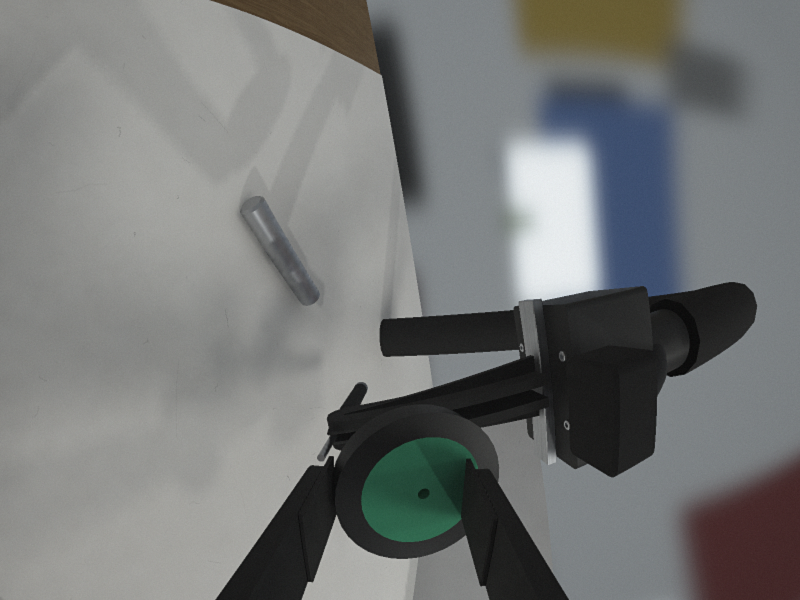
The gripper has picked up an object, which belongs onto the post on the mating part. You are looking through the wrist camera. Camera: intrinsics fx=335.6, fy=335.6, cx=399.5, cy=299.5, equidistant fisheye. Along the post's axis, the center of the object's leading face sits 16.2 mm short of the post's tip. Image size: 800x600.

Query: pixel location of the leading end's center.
(412, 479)
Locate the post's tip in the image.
(320, 458)
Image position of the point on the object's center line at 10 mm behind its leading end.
(423, 493)
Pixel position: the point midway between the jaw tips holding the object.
(399, 489)
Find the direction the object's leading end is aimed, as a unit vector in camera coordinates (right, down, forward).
[-0.29, 0.04, 0.96]
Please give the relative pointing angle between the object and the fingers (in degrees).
18°
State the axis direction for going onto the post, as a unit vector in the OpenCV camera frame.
[0.01, 0.04, 1.00]
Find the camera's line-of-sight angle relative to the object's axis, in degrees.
34°
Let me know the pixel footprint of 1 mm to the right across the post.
2.6
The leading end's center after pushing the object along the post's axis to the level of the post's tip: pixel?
(411, 459)
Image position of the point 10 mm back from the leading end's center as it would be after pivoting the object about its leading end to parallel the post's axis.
(413, 494)
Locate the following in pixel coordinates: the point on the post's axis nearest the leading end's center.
(309, 477)
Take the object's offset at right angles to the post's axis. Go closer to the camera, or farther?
Farther.
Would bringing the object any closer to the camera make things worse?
Yes
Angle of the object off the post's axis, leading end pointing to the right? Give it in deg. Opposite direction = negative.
-17
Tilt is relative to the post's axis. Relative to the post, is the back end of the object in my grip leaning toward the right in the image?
Yes
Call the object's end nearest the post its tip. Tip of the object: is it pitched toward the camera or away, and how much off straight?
Away, 5°
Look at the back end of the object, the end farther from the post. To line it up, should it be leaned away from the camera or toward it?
Away
